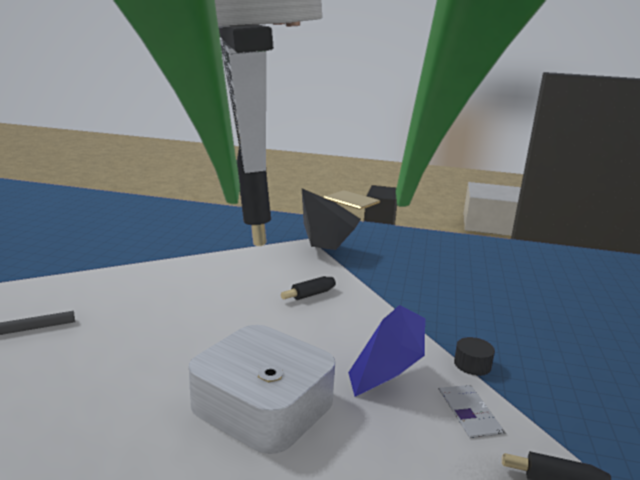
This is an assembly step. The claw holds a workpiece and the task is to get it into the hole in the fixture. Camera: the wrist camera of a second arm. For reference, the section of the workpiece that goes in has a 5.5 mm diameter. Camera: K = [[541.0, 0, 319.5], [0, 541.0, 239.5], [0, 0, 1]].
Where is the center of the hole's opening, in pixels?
(270, 372)

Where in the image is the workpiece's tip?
(260, 244)

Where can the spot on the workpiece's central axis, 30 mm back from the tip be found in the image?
(252, 175)

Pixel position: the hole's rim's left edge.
(264, 372)

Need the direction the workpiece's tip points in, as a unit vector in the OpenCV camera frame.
[0.06, 0.92, 0.39]

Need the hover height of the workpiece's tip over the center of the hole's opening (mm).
65 mm

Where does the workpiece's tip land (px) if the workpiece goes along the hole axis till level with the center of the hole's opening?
(259, 374)

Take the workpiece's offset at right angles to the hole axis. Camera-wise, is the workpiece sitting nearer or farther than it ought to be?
nearer

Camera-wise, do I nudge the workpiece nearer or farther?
farther

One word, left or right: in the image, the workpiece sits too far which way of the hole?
left

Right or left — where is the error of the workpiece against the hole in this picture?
Left

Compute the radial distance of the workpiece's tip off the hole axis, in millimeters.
5 mm
